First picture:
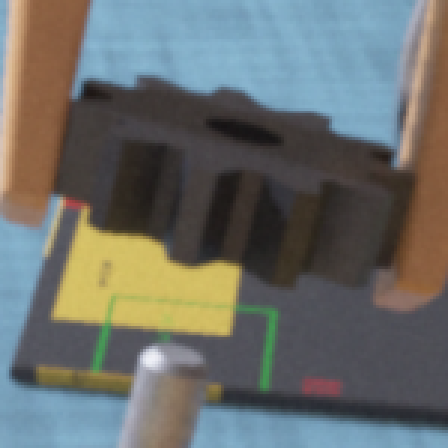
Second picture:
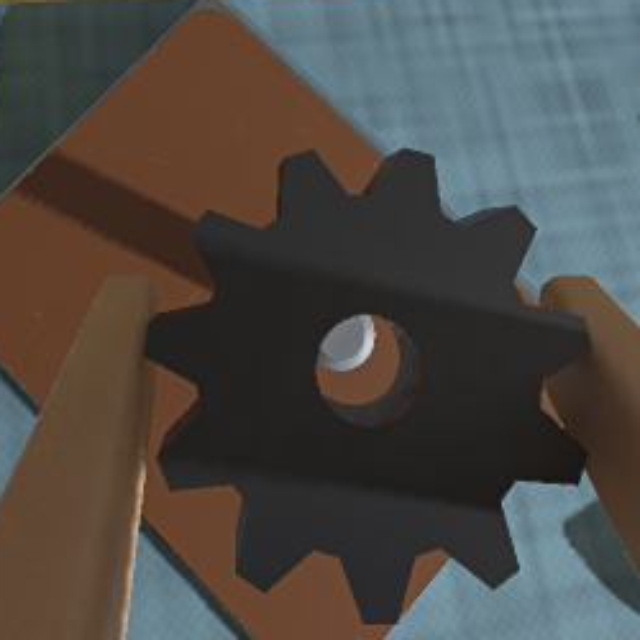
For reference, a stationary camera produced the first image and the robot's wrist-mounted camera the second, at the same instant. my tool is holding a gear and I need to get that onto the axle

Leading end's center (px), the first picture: [220, 222]
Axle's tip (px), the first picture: [179, 354]
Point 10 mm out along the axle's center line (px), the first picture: [195, 291]
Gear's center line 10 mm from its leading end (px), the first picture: [238, 156]
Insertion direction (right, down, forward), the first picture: [-0.23, 0.91, 0.36]
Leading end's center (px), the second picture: [352, 355]
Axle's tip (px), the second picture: [341, 334]
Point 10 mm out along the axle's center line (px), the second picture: [349, 342]
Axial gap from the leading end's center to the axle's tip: 21 mm
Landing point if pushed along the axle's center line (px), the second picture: [334, 338]
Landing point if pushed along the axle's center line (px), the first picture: [185, 355]
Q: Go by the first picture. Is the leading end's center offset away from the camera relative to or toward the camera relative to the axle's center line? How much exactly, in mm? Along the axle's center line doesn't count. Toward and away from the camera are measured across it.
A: Away, 1 mm
